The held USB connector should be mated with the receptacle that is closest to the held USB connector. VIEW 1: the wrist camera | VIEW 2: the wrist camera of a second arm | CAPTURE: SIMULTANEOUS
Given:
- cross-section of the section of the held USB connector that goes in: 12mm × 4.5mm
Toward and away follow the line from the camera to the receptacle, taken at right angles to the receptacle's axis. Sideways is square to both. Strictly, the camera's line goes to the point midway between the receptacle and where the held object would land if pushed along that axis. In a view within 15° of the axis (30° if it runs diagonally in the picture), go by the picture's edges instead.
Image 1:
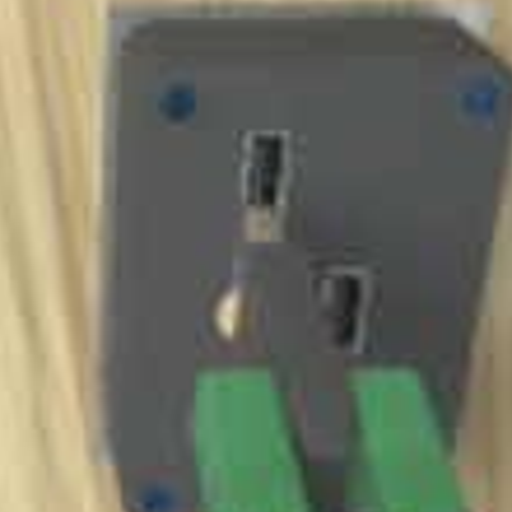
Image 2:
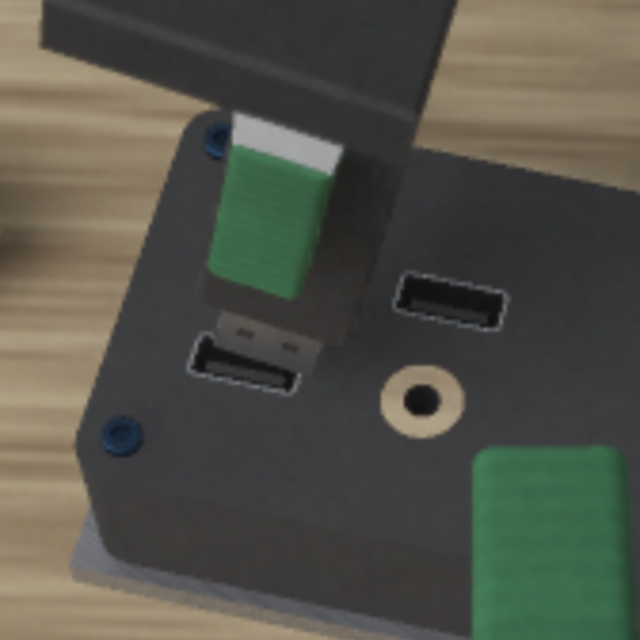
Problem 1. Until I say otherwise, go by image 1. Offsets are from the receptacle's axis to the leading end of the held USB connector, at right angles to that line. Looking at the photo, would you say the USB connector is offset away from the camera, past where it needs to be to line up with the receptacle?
Yes
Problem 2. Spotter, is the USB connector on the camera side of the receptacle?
No
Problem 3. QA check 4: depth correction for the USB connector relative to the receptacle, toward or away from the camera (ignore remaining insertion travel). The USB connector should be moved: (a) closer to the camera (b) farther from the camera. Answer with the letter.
a
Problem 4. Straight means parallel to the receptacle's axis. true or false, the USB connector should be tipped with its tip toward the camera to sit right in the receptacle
false
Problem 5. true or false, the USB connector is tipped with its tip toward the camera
true
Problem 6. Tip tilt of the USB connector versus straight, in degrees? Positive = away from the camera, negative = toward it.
-10°
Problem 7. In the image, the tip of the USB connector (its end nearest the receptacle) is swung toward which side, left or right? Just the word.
right
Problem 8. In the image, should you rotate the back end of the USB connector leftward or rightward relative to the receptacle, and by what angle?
Rightward, 6°
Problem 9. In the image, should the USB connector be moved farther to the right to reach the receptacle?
Yes
